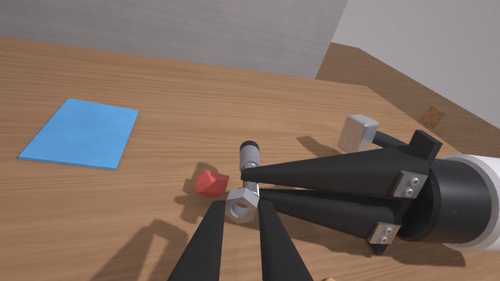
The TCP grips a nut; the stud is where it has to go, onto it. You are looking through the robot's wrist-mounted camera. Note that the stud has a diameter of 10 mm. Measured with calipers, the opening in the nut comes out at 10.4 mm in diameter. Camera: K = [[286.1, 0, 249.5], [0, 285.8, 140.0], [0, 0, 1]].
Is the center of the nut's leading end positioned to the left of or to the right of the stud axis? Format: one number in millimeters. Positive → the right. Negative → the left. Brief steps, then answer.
Leading end at (243, 200), stud at (251, 198)
Gap along the axis ≈ 9.2 mm
Pushed straight on, it lands at (243, 190)
Its miss has a component of 7.6 px to the left
Scale that way ≈ 1.72 px/mm
Offset = 7.6 / 1.72 = 4.4 mm
So: -4.4
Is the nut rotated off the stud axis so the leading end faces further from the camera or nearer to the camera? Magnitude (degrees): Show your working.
Leading end at (243, 200)
10 mm back along its center line: (239, 212)
If it were straight, that would be at (243, 212)
The difference has a component of 0.0 px further from the camera
At about 1.52 px/mm, that's 0.0 / 1.52 = 0.0 mm
Its back end leans asin(0.0 / 10) = 0° that way
So: 0 degrees
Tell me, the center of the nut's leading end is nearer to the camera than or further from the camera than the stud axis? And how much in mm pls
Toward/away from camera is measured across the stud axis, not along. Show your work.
Leading end at (243, 200), stud at (251, 198)
Gap along the axis ≈ 9.2 mm
Pushed straight on, it lands at (243, 190)
Its miss has a component of 8.2 px nearer to the camera
Scale that way ≈ 1.4 px/mm
Offset = 8.2 / 1.4 = 5.9 mm
So: nearer, 5.9 mm
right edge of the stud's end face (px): (259, 198)
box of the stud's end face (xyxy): [242, 191, 259, 205]
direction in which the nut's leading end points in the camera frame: [0.17, -0.44, 0.88]
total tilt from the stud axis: 11 degrees
